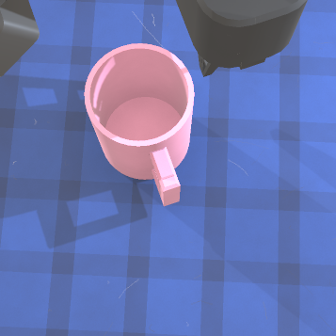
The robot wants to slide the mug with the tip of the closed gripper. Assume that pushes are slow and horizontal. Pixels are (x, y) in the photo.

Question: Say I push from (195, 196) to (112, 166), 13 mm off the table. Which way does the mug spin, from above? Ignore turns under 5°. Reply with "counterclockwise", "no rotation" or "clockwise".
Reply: clockwise

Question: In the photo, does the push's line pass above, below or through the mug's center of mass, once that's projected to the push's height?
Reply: Below it

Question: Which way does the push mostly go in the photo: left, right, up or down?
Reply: left
